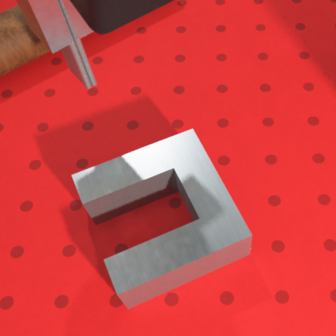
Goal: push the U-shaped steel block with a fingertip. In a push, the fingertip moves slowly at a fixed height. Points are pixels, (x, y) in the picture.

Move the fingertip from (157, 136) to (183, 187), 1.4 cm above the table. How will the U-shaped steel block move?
It slides, and turns clockwise by about 15° (seen from above).
